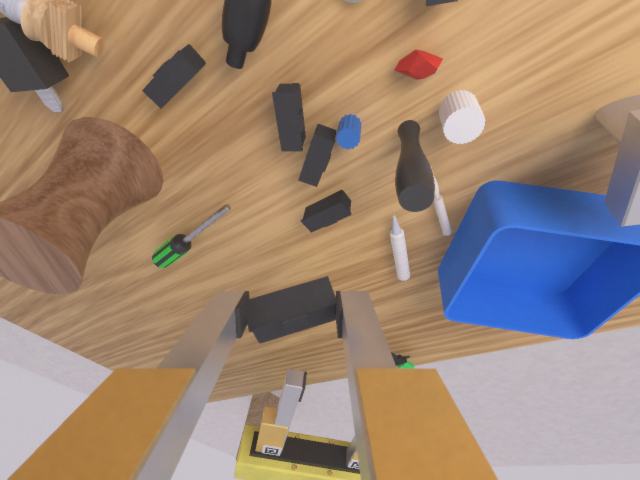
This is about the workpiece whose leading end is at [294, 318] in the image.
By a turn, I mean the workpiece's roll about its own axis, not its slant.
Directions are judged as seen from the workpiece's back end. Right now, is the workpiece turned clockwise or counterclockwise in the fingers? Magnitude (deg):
17 degrees counterclockwise

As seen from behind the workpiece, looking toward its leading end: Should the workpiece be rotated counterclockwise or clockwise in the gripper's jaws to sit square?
Clockwise

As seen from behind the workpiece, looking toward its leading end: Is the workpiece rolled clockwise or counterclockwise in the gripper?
Counterclockwise

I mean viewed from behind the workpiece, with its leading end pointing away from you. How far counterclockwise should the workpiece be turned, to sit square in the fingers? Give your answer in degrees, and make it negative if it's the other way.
-17
